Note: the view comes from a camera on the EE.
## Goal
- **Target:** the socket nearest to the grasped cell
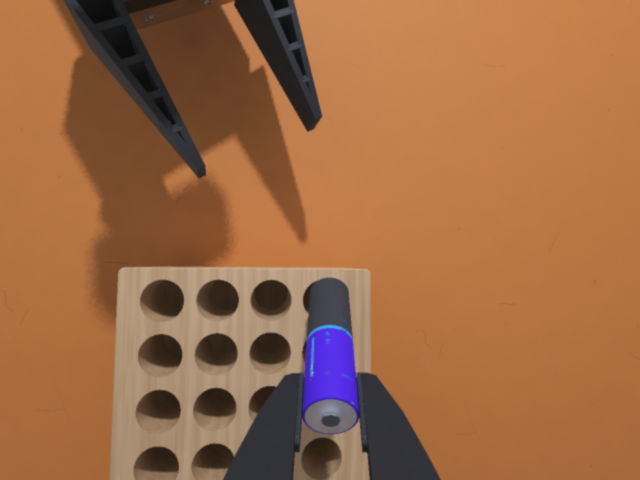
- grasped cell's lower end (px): [329, 293]
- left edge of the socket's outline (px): [302, 300]
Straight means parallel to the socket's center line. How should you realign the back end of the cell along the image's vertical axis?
Tilt it up
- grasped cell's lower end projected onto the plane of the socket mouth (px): [325, 290]
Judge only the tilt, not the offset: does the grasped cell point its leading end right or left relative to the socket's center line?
right
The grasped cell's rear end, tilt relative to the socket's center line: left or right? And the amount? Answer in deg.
7 degrees left
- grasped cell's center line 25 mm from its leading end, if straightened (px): [339, 297]
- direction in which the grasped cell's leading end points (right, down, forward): [0.02, -0.48, 0.88]
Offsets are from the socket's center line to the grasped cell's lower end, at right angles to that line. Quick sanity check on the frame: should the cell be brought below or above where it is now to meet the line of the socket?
Below
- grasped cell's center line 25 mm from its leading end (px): [329, 329]
